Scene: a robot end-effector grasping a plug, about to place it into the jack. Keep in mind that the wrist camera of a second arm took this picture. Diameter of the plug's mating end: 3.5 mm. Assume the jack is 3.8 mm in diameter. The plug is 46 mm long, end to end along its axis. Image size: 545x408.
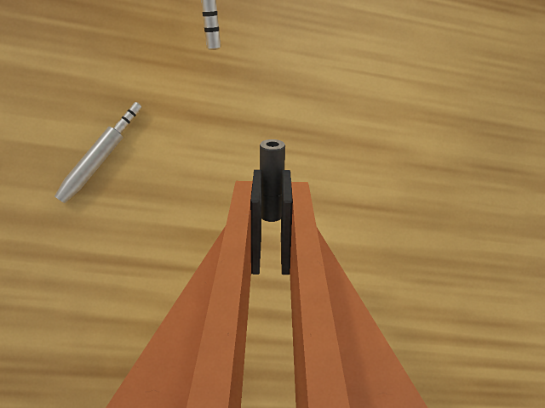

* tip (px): [214, 49]
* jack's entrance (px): [272, 144]
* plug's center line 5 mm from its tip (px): [211, 27]
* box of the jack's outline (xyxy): [265, 141, 279, 147]
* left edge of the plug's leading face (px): [209, 49]
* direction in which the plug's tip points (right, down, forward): [0.06, 0.88, 0.46]
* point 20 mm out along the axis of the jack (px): [273, 73]
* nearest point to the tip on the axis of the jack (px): [274, 45]
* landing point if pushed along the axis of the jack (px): [219, 151]

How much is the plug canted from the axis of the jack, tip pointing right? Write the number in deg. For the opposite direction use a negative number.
4

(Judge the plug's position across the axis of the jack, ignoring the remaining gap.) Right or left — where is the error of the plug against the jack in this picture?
Left

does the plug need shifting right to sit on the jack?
yes

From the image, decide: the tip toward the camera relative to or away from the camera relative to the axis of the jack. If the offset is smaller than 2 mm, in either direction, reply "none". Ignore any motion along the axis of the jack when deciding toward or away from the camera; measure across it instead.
toward

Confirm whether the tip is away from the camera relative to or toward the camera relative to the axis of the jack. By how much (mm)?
toward, 4 mm
